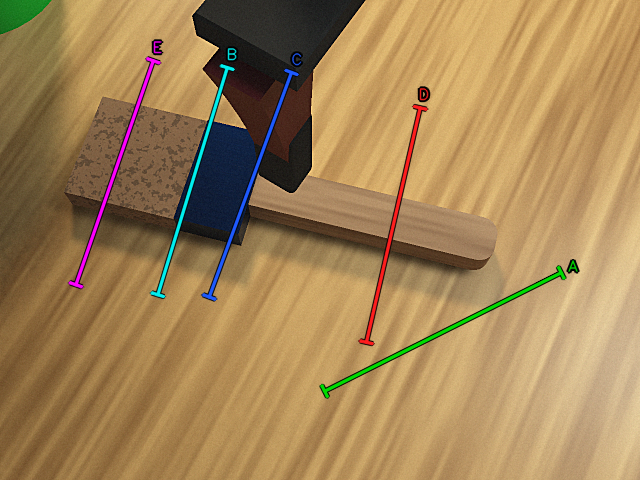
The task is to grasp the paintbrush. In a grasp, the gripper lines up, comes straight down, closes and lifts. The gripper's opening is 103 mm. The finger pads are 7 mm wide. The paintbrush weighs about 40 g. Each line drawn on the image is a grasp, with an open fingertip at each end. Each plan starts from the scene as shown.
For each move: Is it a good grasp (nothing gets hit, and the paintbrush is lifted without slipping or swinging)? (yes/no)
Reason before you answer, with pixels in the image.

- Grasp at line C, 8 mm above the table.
Open fingertips: (209, 297) and (291, 72)
Way in: clear.
The fingers overlap it by 5 mm from their tips.
Width at the pads: 44 mm
Once gripped, the pads press on it head-on.
Weight: about 40 g
Center of mass: (248, 188), 2 mm horizontally from the middle of where it's gripped
The pads can hold that.
Answer: yes

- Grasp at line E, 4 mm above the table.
Open fingertips: (75, 284) and (153, 60)
Way in: clear.
The fingers overlap it by 8 mm from their tips.
Width at the pads: 43 mm
Once gripped, the pads press on it head-on.
Weight: about 40 g
Center of mass: (248, 188), 55 mm horizontally from the middle of where it's gripped
The pads can hold that.
Answer: yes

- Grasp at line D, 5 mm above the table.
Open fingertips: (366, 342) and (420, 107)
Way in: clear.
The fingers overlap it by 7 mm from their tips.
Width at the pads: 17 mm
Once gripped, the pads press on it head-on.
Weight: about 40 g
Center of mass: (248, 188), 59 mm horizontally from the middle of where it's gripped
The pads can hold that.
Answer: yes

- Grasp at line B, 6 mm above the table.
Open fingertips: (157, 294) and (227, 67)
Way in: clear.
The fingers overlap it by 7 mm from their tips.
Width at the pads: 43 mm
Once gripped, the pads press on it head-on.
Weight: about 40 g
Center of mass: (248, 188), 23 mm horizontally from the middle of where it's gripped
The pads can hold that.
Answer: yes
